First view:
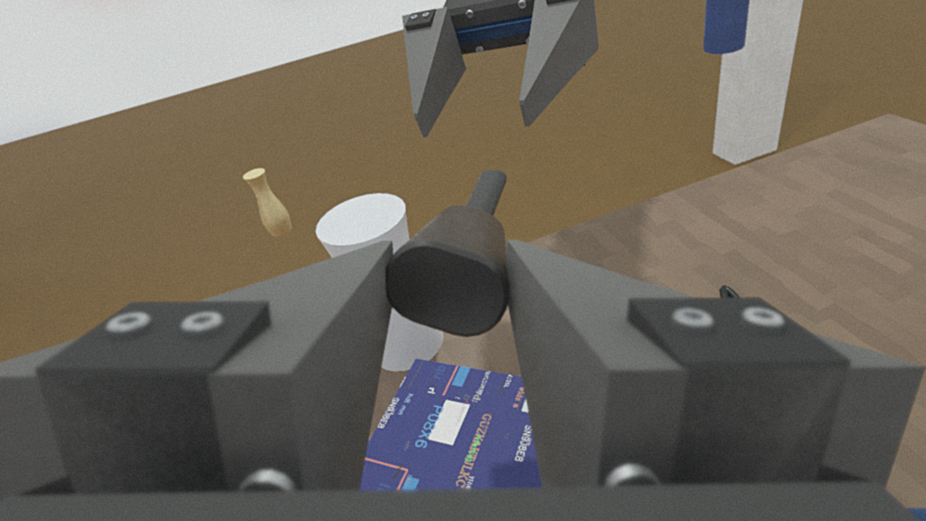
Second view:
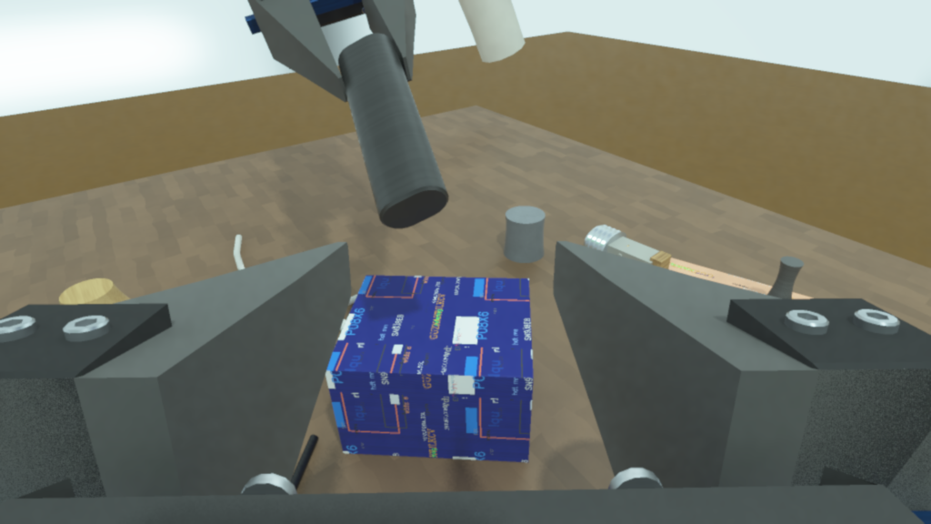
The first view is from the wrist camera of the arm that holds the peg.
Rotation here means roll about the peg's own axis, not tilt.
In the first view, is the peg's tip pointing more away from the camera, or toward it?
away
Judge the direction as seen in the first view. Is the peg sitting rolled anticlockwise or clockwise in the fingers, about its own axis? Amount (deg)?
18° clockwise
